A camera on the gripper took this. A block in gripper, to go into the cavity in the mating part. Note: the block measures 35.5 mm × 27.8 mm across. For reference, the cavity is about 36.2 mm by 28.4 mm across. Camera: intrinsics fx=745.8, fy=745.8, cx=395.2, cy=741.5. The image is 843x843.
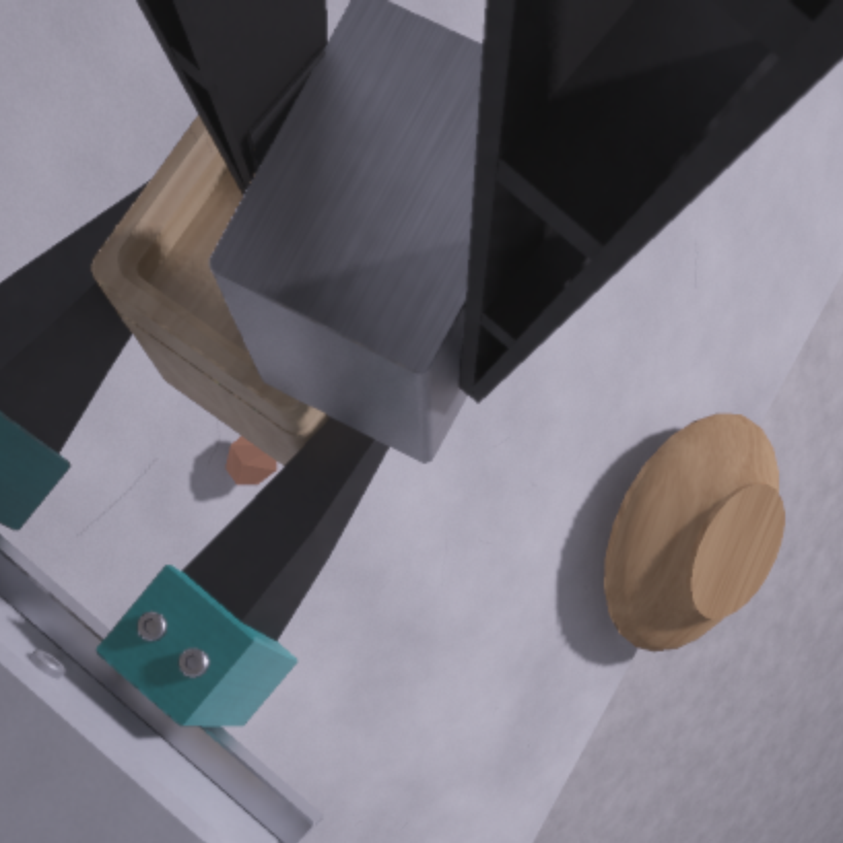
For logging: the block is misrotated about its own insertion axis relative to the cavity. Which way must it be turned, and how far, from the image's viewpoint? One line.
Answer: clockwise 7 degrees
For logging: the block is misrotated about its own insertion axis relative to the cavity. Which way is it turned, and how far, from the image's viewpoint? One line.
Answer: counterclockwise 7 degrees
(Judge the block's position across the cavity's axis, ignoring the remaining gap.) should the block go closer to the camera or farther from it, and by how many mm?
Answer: farther from the camera, 18.3 mm
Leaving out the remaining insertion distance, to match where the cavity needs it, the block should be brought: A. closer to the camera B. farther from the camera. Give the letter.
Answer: B
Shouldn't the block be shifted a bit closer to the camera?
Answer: No
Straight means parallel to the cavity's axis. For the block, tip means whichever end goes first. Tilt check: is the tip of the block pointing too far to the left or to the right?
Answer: right
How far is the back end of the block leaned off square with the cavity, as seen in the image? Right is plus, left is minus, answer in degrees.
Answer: -2°
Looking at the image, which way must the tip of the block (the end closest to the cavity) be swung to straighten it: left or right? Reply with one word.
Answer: left
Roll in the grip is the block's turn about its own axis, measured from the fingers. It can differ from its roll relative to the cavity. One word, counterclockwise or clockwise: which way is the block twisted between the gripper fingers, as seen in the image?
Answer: counterclockwise
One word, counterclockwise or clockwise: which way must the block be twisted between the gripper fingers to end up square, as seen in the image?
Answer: clockwise
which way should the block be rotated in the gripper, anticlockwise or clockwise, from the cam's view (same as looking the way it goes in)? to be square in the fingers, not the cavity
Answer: clockwise
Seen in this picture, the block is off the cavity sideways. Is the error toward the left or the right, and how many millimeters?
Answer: Toward the right, 15.4 mm
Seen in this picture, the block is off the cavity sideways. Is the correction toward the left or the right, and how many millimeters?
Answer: Toward the left, 15.4 mm
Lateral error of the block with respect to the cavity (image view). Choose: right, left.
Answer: Right
